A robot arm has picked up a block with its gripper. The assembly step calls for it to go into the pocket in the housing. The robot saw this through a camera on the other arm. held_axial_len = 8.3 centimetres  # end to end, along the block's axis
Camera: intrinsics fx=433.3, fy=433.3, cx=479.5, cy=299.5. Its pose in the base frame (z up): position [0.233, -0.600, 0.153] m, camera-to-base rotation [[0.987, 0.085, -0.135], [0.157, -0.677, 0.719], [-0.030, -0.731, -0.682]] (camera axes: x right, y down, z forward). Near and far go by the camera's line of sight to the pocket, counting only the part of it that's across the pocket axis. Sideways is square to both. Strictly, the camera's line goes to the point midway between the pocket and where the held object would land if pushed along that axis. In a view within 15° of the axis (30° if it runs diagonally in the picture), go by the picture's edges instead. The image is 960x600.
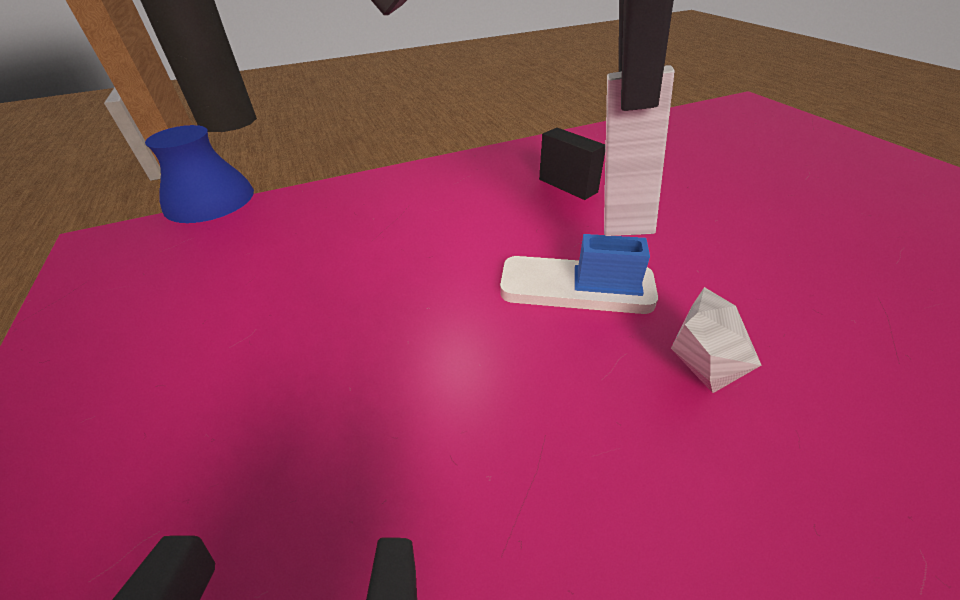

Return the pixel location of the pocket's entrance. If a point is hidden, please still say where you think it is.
[615, 244]

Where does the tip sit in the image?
[629, 230]

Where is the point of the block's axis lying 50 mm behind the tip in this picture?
[634, 145]

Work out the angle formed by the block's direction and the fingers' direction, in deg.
0 degrees

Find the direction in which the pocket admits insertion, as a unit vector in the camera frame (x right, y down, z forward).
[0.03, 0.73, 0.68]

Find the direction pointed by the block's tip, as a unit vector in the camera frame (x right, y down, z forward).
[0.17, 0.73, 0.66]

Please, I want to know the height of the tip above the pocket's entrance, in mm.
9.9 mm

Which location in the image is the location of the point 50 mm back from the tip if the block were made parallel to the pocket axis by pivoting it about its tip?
[650, 144]

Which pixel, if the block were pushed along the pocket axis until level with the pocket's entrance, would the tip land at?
[625, 245]

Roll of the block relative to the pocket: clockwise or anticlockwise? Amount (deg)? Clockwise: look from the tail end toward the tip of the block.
0 degrees

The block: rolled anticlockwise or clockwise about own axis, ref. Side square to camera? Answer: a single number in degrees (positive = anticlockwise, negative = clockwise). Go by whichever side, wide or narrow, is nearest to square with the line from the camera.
7

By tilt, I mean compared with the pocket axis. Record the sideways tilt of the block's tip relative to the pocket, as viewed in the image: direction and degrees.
Right, 8°

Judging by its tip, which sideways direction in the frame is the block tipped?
Right

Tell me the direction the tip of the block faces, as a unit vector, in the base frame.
[0.14, 0.01, -0.99]

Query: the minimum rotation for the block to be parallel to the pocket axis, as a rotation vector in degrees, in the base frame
[0, 8, 0]

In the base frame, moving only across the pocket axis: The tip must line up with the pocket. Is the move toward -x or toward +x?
-x
